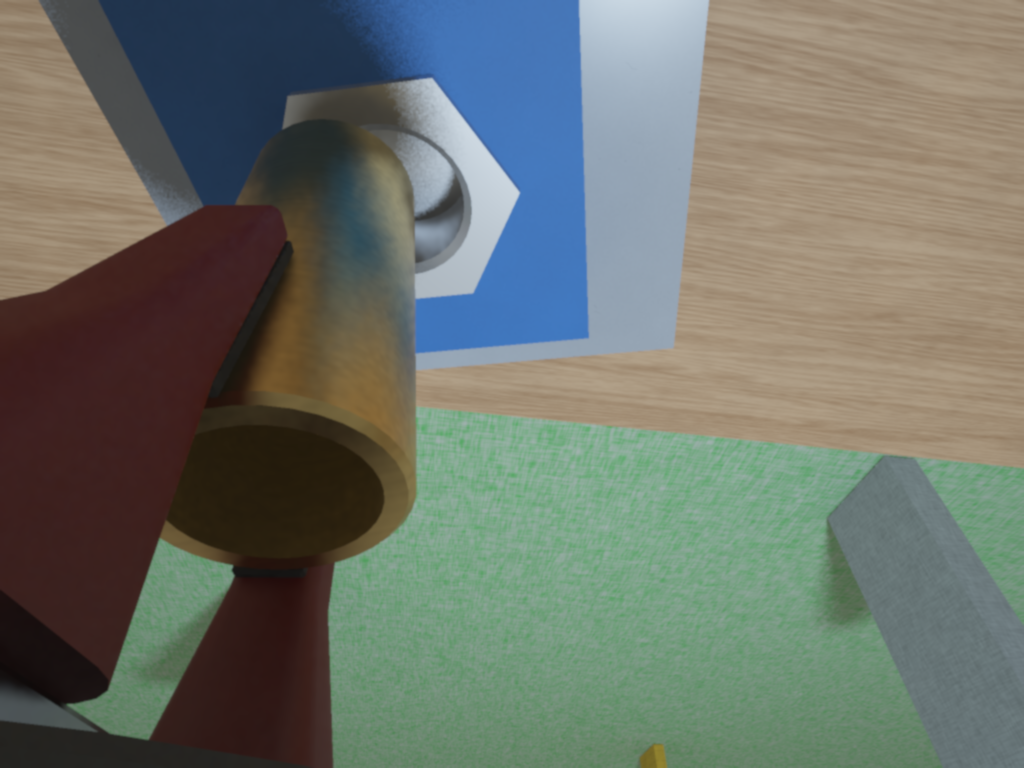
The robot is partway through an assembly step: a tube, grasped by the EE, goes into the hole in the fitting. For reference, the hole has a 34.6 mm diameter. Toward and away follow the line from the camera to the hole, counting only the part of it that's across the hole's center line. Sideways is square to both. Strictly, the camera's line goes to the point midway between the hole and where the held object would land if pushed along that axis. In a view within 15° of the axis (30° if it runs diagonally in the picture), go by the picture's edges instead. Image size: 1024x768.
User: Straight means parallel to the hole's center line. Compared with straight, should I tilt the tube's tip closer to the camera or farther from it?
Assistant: Closer to the camera.
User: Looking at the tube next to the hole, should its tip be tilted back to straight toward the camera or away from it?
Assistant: Its tip should be tilted back toward the camera.
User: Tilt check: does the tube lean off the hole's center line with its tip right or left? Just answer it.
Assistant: Left
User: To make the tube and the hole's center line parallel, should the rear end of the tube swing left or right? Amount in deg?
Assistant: Left, 6 degrees
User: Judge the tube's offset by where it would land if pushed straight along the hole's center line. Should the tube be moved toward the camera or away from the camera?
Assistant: away from the camera
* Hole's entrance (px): (391, 206)
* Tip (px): (336, 199)
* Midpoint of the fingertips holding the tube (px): (290, 348)
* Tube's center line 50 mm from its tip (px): (305, 345)
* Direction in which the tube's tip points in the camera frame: [-0.13, -0.68, 0.72]
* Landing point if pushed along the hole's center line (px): (347, 176)
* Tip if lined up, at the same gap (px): (383, 231)
